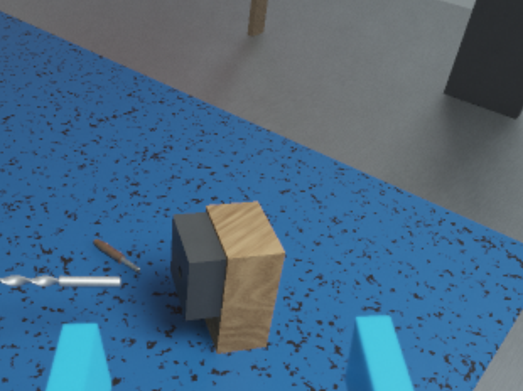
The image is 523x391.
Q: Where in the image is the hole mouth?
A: (179, 272)

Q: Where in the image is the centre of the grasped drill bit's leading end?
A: (120, 282)

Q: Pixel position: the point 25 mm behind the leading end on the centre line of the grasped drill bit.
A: (75, 281)

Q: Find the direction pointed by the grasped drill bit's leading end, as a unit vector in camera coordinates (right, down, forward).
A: [0.94, 0.02, 0.35]

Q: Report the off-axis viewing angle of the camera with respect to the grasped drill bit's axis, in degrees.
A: 80

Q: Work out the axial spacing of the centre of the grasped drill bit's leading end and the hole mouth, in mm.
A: 35.4

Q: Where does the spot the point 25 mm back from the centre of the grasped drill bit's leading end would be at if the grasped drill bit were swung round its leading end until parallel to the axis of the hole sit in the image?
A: (75, 286)

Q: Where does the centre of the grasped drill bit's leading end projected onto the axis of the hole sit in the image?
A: (119, 278)

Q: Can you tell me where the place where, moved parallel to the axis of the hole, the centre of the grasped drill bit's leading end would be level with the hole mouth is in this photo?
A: (179, 275)

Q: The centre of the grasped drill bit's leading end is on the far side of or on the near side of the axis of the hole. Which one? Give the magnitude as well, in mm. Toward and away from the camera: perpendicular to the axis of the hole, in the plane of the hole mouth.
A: Unclear from this view: probably between 10.0 mm to the near side and 13.0 mm to the far side. A closer look or another angle would help.

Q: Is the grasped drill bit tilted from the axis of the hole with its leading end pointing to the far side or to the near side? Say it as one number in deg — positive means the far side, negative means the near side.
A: 6

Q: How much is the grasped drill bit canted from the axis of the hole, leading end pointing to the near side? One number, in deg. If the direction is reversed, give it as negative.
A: -6

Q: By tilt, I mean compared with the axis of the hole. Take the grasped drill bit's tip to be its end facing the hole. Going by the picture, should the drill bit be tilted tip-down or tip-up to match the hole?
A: tip-up

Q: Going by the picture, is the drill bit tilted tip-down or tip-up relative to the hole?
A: tip-down
